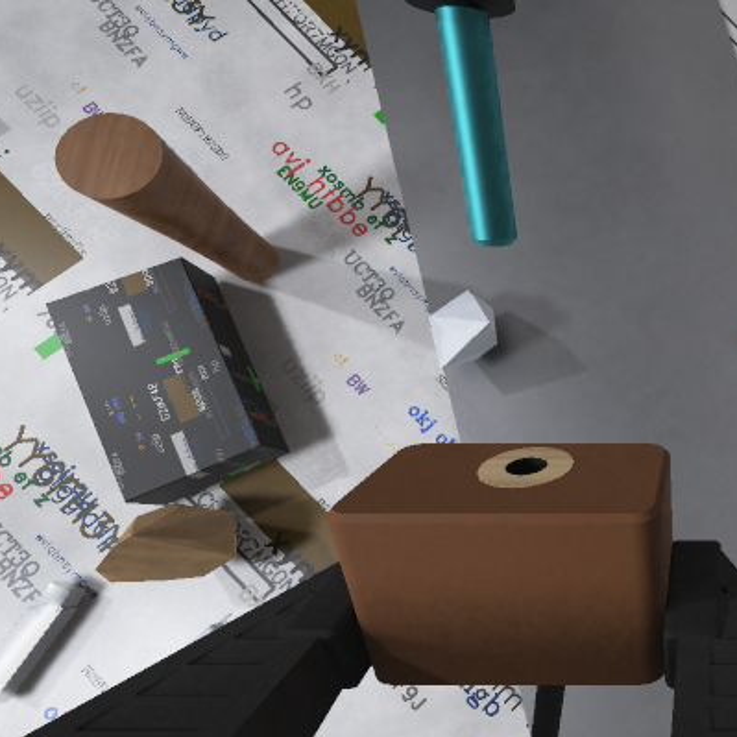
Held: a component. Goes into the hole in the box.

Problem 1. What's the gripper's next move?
It's lined up and straight, so guide it straight in.
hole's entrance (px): [526, 466]
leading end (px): [495, 245]
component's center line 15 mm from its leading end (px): [467, 49]
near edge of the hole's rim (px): [527, 475]
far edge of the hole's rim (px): [525, 458]
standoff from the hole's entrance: 22.4 mm
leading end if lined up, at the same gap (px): [494, 245]
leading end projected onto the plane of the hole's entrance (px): [527, 465]
